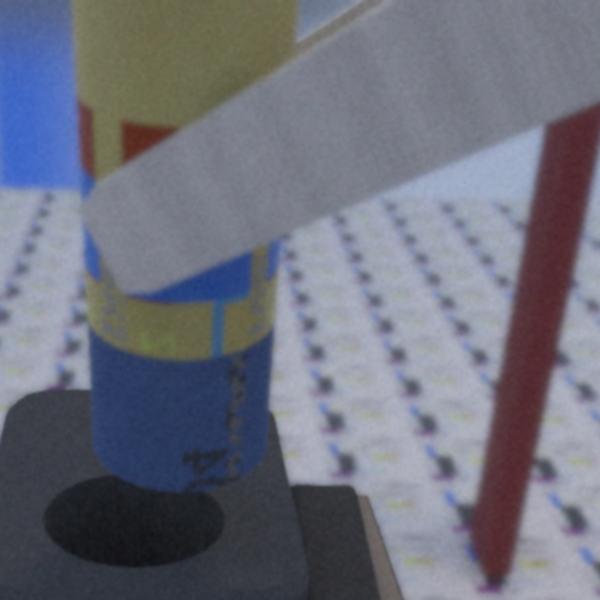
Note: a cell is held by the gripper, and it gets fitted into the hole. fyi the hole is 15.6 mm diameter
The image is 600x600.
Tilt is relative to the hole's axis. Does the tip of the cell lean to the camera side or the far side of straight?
It leans to the far side, by 8°.

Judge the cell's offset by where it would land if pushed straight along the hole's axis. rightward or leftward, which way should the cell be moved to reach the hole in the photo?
leftward

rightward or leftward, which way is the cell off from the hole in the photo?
rightward

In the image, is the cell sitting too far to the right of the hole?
Yes
